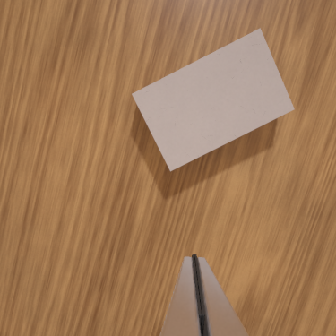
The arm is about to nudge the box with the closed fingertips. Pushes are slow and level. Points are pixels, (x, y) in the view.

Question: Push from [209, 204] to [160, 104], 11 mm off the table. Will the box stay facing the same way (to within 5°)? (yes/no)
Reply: no
